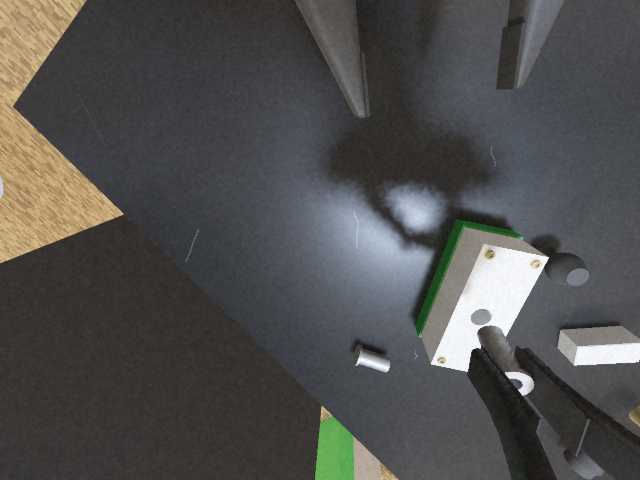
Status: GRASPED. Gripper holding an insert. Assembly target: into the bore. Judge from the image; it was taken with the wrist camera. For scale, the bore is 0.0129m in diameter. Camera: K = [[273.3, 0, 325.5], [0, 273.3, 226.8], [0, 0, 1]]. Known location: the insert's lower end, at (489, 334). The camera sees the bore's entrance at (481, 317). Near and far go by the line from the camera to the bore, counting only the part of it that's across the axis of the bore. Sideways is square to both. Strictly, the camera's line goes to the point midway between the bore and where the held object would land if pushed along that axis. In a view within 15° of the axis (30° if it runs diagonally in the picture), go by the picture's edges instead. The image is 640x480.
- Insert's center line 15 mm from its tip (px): (500, 359)
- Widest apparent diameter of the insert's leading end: 26 px
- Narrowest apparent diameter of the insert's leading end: 17 px
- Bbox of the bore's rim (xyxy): [470, 308, 491, 325]
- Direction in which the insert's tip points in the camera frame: [0.18, -0.45, 0.88]
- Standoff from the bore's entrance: 30.5 mm
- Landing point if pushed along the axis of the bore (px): (465, 298)
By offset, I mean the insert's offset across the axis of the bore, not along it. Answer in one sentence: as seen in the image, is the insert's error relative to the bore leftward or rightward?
Its error is leftward.
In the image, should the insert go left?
No
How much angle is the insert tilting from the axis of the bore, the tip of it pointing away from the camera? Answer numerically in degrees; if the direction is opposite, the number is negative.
-1
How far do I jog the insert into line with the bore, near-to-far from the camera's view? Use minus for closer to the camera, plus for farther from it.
+17.5 mm
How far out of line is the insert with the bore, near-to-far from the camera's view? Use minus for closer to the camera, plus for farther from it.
-17.5 mm
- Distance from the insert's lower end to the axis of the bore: 17.6 mm
